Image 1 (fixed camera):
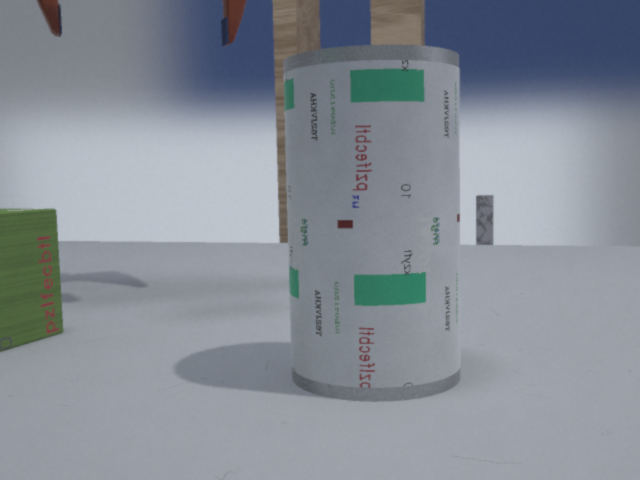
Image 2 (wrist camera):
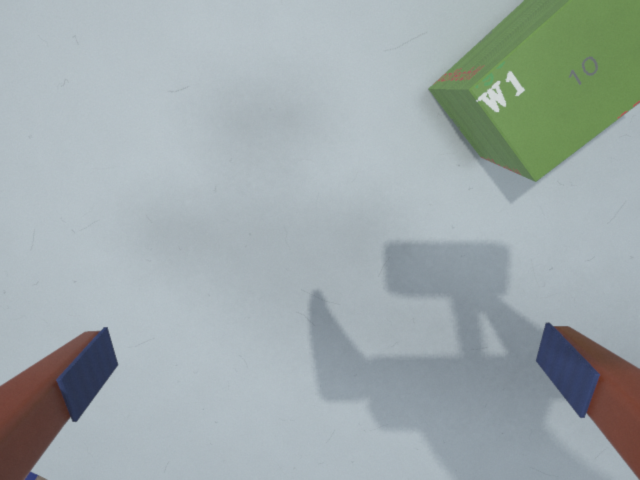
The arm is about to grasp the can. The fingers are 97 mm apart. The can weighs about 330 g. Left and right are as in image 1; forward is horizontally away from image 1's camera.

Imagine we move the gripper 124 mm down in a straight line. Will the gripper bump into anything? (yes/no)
no
